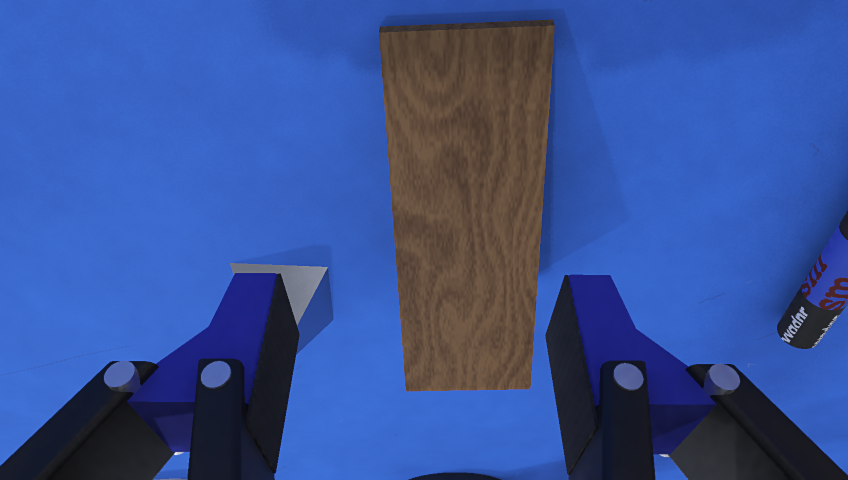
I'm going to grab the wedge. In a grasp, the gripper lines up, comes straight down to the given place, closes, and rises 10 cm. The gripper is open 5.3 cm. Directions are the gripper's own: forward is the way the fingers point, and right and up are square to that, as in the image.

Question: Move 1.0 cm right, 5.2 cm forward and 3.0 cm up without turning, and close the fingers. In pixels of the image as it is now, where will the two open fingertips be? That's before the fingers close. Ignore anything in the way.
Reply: [349, 33] and [588, 35]

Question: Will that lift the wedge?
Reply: No
